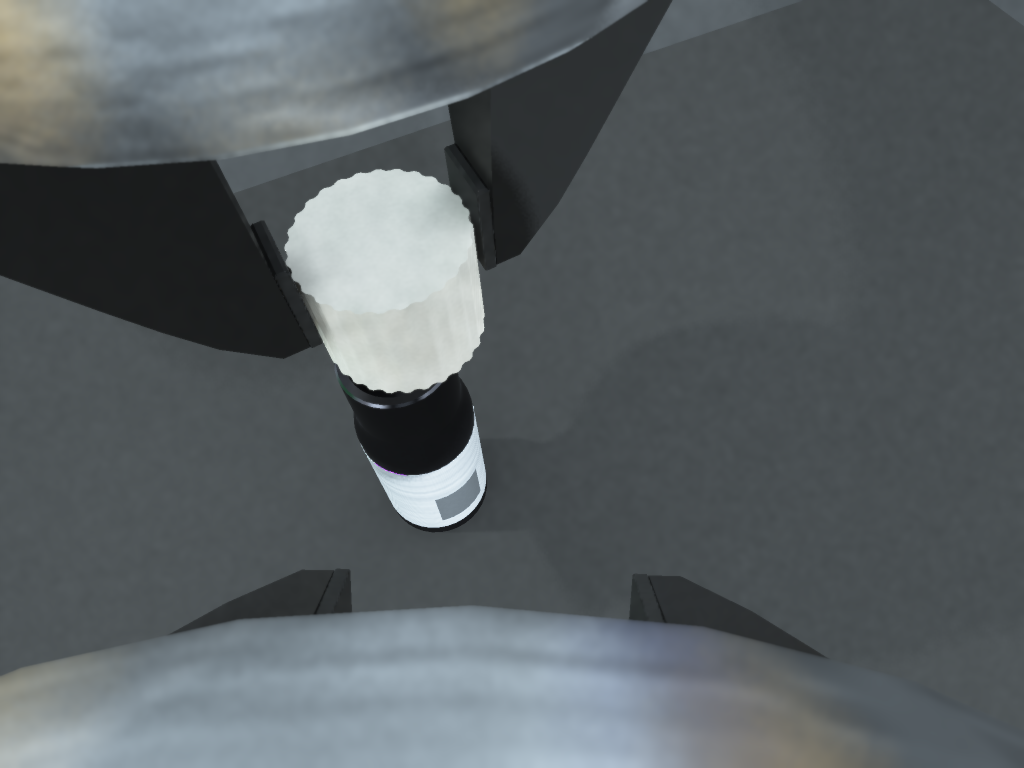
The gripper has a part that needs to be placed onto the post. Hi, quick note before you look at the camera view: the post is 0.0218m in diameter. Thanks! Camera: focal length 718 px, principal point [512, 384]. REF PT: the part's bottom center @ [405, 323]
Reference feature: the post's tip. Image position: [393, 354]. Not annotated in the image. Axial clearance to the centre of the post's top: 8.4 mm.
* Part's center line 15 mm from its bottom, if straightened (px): [388, 268]
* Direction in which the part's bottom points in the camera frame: [0.04, 0.50, 0.87]
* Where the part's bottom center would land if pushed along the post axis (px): [413, 349]
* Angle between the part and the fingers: 0 degrees

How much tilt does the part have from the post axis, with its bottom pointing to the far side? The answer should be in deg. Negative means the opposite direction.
0

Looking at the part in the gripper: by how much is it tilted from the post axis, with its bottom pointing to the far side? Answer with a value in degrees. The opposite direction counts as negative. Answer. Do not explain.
0
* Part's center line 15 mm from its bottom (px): [388, 268]

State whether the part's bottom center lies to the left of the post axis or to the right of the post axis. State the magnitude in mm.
4 mm right
